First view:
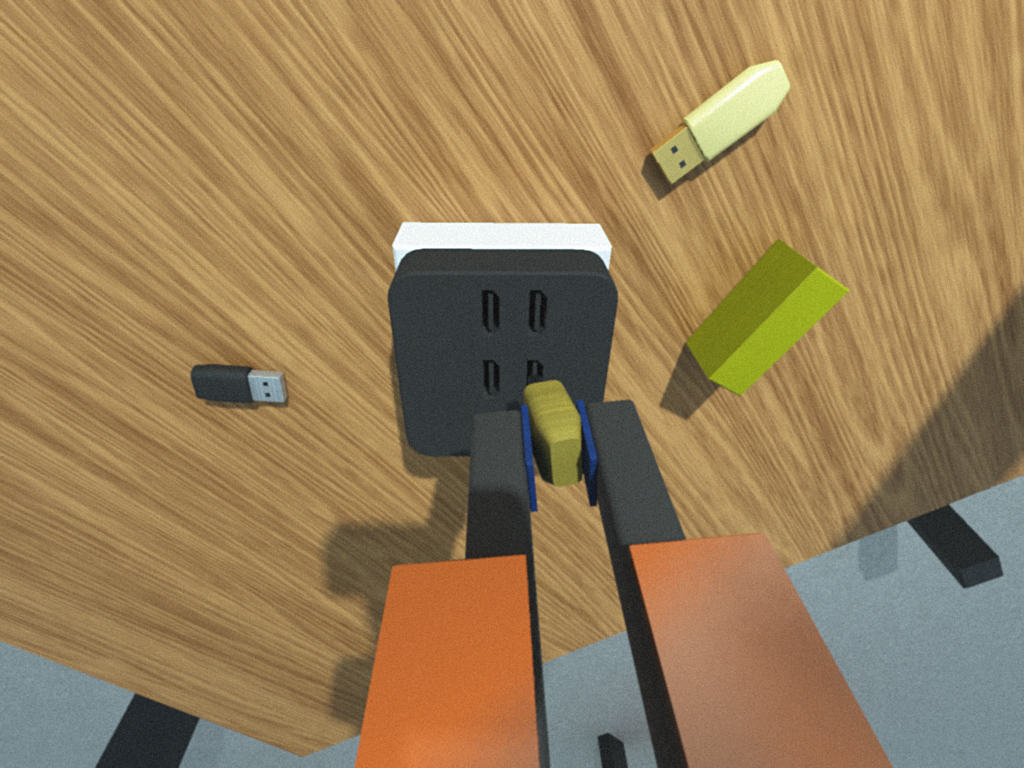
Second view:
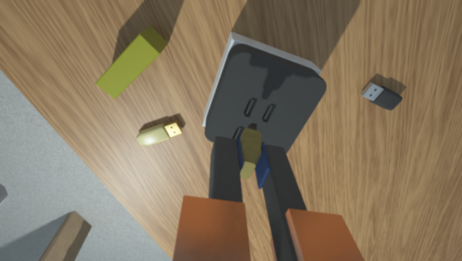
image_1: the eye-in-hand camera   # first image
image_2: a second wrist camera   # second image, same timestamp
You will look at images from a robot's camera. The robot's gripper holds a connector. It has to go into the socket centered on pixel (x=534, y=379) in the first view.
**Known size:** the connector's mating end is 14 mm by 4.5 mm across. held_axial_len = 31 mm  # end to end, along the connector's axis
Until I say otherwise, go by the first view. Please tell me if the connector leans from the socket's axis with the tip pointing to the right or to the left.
left
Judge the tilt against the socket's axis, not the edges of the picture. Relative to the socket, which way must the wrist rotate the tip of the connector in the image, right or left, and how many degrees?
Right, 8.4 degrees
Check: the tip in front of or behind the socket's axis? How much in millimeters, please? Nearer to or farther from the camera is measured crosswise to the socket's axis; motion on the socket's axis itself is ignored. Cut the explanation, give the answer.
6.9 mm in front
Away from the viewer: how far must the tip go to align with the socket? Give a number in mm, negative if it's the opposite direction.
6.9
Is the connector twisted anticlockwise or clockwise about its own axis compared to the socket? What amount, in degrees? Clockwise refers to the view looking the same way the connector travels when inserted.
6.2° anticlockwise
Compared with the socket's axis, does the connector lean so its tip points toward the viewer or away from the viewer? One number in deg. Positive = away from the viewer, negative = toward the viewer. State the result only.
7.0
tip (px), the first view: (537, 397)
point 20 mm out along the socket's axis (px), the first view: (539, 420)
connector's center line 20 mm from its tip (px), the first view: (554, 436)
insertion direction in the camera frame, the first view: [-0.04, -0.57, 0.82]
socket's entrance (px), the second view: (249, 107)
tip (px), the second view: (250, 131)
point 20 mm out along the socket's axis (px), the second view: (253, 123)
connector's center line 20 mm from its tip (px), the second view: (247, 154)
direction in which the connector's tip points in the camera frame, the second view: [0.13, -0.62, 0.77]
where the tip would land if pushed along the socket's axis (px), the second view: (246, 116)
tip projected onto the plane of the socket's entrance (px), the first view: (533, 361)
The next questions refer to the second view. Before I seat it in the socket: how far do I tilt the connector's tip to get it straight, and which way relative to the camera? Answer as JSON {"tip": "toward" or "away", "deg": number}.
{"tip": "away", "deg": 2.8}
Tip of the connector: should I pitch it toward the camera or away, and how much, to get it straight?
Away, 2.8°
